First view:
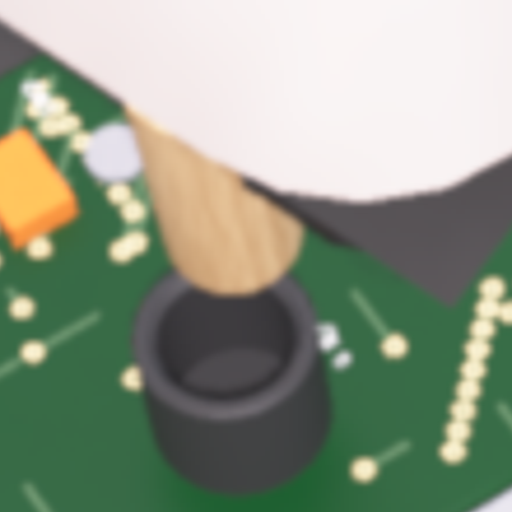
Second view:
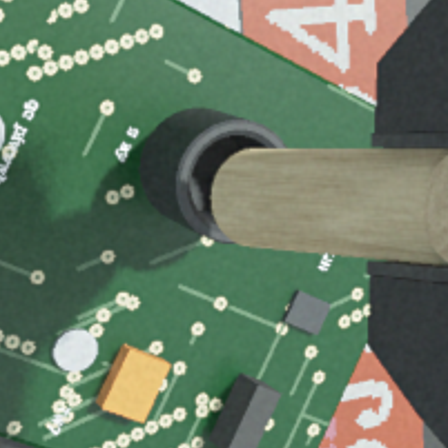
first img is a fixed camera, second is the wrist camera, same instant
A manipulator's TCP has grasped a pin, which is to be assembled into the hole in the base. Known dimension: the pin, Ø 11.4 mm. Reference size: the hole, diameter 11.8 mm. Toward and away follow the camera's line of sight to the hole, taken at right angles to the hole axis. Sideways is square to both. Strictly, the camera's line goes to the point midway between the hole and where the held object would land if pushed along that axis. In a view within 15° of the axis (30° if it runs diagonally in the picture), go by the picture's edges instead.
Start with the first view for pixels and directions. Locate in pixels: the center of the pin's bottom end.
(233,227)
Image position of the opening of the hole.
(224,333)
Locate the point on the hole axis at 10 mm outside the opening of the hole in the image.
(211,273)
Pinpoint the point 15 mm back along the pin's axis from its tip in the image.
(217,166)
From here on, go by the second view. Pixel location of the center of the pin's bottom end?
(254,197)
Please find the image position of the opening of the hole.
(237,182)
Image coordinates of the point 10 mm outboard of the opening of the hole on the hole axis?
(270,195)
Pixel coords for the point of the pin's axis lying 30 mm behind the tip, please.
(418,205)
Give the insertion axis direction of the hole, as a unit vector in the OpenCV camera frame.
[-0.50, -0.15, 0.85]
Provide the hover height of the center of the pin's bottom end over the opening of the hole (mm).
12.8 mm
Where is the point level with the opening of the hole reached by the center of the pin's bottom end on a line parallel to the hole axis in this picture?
(213,180)
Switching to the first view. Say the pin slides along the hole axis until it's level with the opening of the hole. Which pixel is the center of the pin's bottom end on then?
(248,305)
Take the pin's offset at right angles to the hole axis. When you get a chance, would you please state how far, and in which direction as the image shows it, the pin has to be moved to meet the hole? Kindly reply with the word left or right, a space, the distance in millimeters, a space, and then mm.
left 2.5 mm
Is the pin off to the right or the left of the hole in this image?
The right
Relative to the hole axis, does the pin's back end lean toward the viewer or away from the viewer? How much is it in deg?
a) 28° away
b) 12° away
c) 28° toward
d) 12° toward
d
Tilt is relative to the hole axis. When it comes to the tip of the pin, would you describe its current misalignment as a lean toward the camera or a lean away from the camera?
Away
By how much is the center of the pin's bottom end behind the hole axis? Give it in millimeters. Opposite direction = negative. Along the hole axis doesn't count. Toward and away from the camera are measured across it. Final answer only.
+2.1
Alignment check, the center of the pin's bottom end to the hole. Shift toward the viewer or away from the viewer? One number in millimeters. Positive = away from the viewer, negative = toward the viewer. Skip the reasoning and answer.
-2.1
